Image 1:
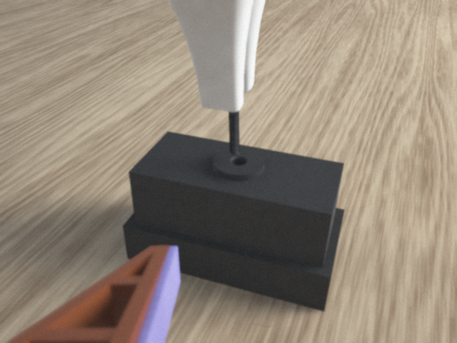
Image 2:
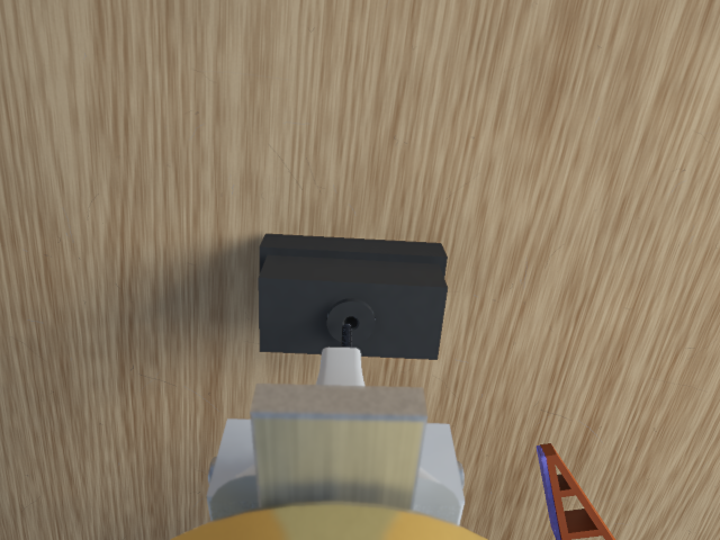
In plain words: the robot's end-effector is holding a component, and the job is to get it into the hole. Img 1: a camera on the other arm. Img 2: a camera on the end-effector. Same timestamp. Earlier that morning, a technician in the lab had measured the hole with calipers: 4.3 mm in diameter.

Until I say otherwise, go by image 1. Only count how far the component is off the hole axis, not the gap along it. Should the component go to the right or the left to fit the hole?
It should go to the right.
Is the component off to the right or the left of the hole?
It's off to the left.
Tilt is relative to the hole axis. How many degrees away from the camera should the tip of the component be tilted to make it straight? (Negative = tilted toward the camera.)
-8°
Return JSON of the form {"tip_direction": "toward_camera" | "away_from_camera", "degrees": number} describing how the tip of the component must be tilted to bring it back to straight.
{"tip_direction": "toward_camera", "degrees": 8}
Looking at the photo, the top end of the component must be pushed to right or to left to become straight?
right
